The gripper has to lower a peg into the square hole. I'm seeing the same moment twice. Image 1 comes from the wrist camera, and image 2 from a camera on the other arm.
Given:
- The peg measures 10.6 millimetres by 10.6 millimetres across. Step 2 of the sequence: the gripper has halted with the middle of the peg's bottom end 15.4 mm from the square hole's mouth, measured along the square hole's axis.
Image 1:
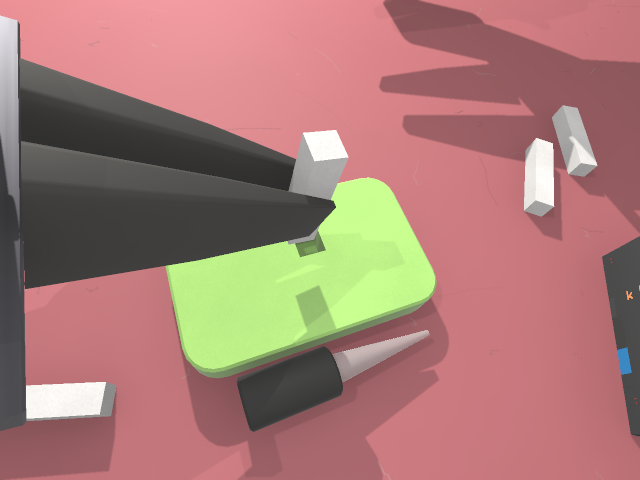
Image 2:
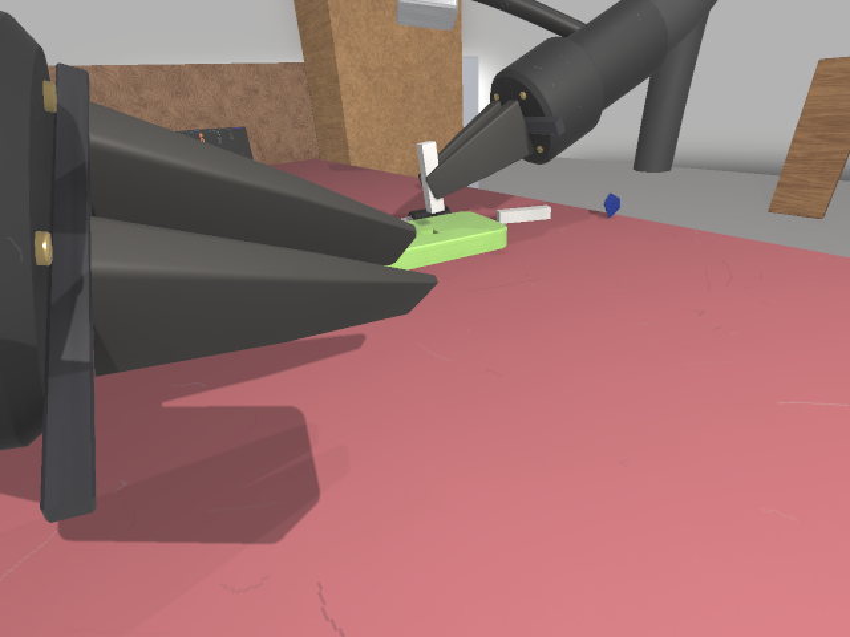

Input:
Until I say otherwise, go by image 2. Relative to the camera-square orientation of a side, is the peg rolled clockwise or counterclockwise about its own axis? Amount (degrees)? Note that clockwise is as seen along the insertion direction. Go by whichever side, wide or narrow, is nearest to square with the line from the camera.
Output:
Can't tell exactly from this view: somewhere between 18 deg counterclockwise and 63 deg counterclockwise. I'd look again from closer, or from another side.
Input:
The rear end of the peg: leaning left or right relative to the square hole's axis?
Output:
left
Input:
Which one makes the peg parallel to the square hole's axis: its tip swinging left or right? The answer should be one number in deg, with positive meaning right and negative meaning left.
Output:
-5
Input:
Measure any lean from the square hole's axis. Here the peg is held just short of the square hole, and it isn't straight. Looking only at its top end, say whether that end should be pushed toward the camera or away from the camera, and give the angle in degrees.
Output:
Away from the camera, 2°
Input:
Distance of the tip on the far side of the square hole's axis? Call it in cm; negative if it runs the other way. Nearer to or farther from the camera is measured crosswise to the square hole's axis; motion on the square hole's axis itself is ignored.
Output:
0.40
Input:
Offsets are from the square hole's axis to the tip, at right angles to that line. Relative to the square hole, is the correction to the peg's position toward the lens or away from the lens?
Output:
Toward the lens
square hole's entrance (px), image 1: [308, 241]
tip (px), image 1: [297, 230]
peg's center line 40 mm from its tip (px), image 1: [319, 164]
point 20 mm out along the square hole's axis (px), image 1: [313, 218]
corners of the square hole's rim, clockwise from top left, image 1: [291, 233], [316, 227], [326, 250], [300, 257]
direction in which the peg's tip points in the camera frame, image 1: [-0.24, 0.47, 0.85]
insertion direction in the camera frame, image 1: [-0.14, 0.46, 0.88]
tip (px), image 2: [435, 210]
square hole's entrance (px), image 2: [429, 232]
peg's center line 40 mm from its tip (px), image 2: [427, 155]
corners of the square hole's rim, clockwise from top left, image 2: [419, 231], [432, 229], [439, 232], [425, 235]
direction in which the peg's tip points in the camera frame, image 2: [0.15, 0.86, 0.50]
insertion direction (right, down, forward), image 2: [0.06, 0.88, 0.47]
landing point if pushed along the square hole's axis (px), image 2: [436, 230]
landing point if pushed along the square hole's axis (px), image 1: [294, 248]
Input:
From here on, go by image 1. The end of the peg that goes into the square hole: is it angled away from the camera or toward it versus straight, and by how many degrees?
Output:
Toward the camera, 2°
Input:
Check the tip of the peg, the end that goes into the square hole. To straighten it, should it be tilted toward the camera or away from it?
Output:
Away from it
